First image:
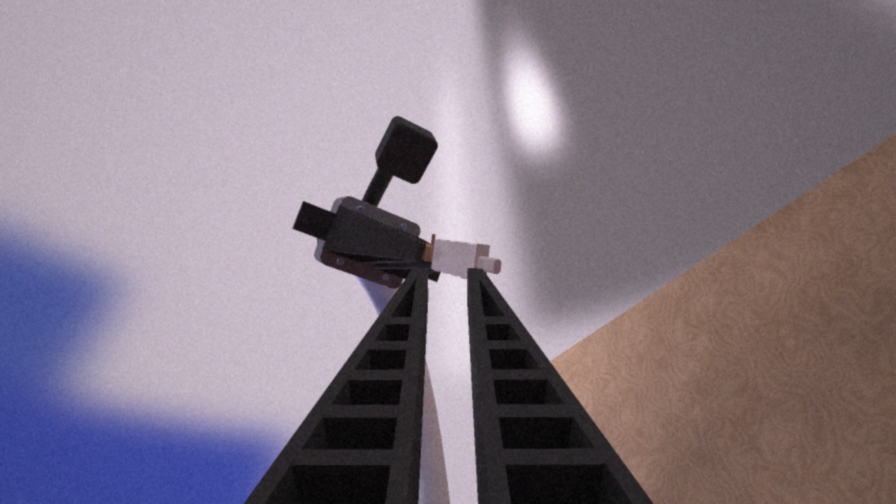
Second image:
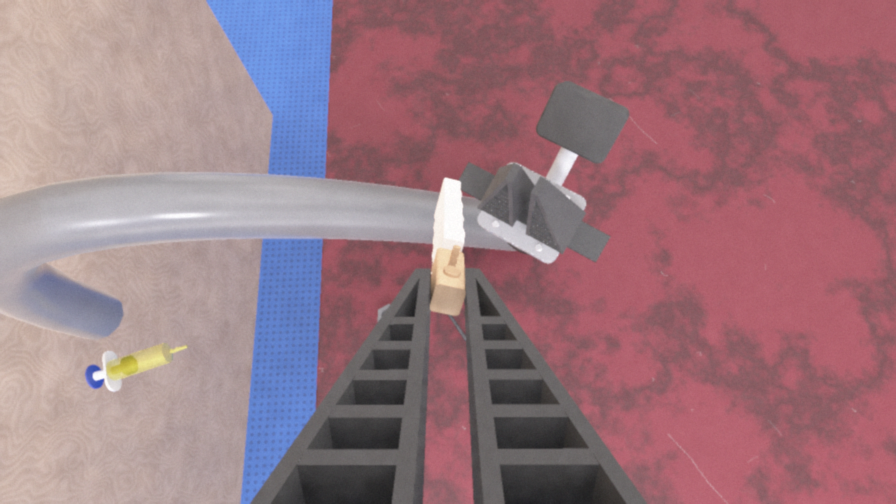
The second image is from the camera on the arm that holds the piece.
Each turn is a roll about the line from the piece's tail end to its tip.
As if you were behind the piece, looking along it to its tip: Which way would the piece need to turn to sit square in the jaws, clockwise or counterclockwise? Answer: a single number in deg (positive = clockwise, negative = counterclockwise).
-14.5
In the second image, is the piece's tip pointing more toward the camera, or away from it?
away
